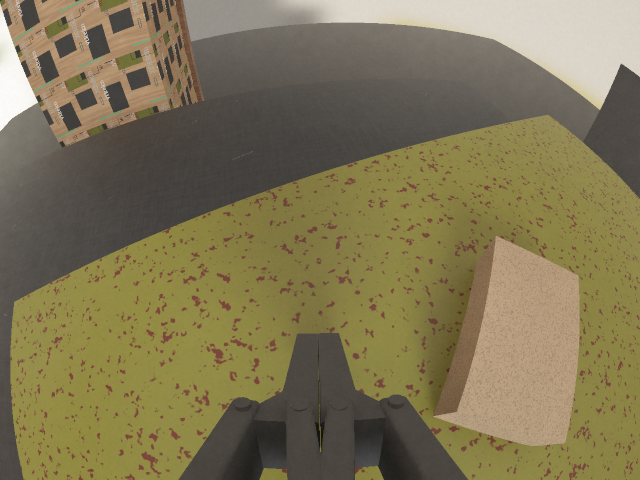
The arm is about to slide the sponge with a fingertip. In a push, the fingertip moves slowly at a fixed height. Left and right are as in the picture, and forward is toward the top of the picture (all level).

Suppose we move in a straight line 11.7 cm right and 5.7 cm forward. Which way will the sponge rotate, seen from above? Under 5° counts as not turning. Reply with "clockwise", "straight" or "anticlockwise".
clockwise

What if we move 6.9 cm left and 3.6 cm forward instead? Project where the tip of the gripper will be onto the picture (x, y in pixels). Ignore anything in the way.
(185, 278)

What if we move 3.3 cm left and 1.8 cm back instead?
(239, 392)
